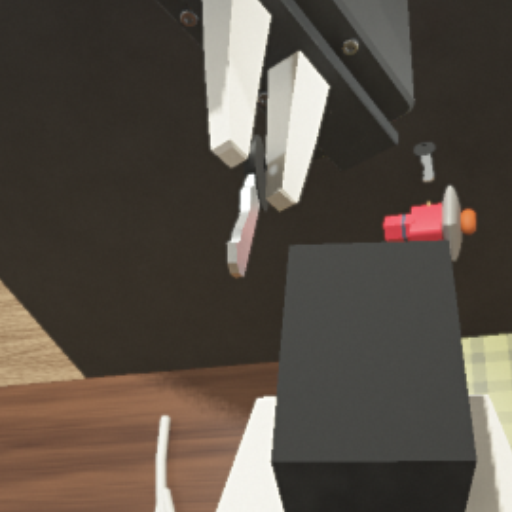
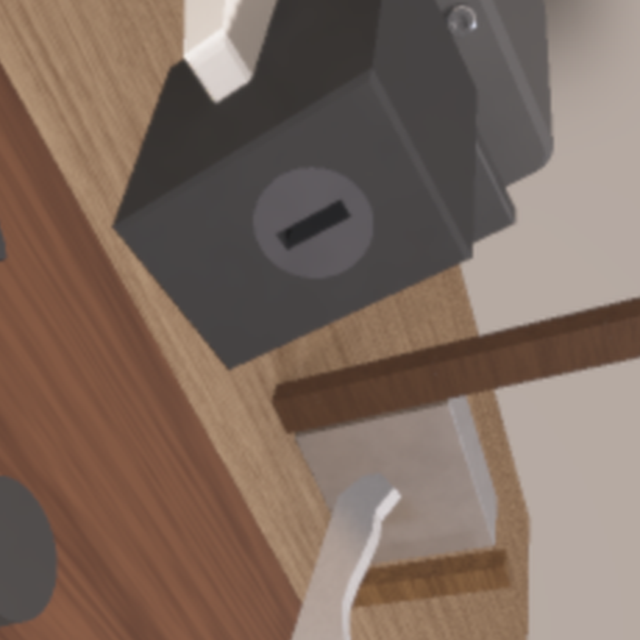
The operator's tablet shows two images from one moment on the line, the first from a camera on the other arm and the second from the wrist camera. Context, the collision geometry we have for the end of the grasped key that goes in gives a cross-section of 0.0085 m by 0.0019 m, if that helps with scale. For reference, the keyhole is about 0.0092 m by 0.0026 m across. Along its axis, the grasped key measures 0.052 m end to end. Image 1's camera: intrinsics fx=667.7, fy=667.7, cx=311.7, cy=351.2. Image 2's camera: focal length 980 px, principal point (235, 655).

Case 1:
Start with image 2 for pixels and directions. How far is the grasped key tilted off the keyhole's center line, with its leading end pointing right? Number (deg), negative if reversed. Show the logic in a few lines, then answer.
Leading end at (374, 478)
20 mm back along its center line: (336, 603)
If it were straight, that would be at (363, 597)
The difference has a component of 25.9 px left
At about 8.07 px/mm, that's 25.9 / 8.07 = 3.2 mm
Its back end leans asin(3.2 / 20) = 9° that way, so its leading end points right
Final answer: 9

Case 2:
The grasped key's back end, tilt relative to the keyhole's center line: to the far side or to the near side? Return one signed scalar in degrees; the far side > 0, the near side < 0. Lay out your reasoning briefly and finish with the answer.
If it were straight, the grasped key would be seen about 46° from end-on
It's seen about 53° from end-on
Its back end leans 53 - 46 = 7° to the far side, so its leading end points to the near side
Final answer: 7

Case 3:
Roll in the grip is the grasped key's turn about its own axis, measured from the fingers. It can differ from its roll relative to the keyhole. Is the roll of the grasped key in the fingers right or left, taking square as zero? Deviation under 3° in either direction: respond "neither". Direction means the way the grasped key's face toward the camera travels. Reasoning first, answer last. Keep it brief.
Across its leading end, its midline runs from (366, 480) to (383, 477)
Square in the fingers, that would run from (365, 476) to (384, 480)
So it's rolled about 31° left
Final answer: Left

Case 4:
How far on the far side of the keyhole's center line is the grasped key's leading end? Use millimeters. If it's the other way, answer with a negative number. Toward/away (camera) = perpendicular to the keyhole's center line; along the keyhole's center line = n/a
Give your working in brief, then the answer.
Image 2: leading end at (374, 478), keyhole at (313, 225)
Image 1: leading end at (233, 268), keyhole at (374, 299)
Let g be the gap along the axis, d the offset away from image 2's camera, and s the offset to the right in image 2
s ≈ 11.8 mm
In image 2 it looks 29.4 mm out along the axis: 0.55 g + 0.83 d - 0.07 s = 29.4
In image 1 it looks 7.4 mm out along the axis: 0.74 g - 0.39 d + 0.55 s = 7.4
Solving: g = 15.1 mm, d = 26.4 mm
Final answer: 26.4
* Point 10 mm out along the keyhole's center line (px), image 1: (373, 260)
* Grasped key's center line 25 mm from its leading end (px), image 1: (248, 208)
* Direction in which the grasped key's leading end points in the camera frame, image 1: [-0.05, 0.65, -0.76]
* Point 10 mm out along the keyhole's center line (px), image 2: (304, 276)
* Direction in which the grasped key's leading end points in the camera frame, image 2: [0.30, -0.86, 0.42]
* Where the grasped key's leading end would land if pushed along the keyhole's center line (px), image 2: (381, 402)
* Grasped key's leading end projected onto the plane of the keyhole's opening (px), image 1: (224, 324)
